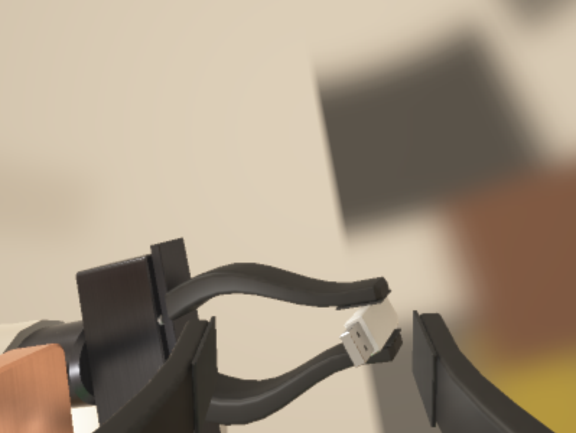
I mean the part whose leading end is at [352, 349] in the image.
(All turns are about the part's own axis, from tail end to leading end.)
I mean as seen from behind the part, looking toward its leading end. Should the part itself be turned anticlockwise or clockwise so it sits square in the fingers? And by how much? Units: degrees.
18° anticlockwise
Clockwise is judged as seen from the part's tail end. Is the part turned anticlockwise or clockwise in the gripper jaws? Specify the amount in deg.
18° clockwise
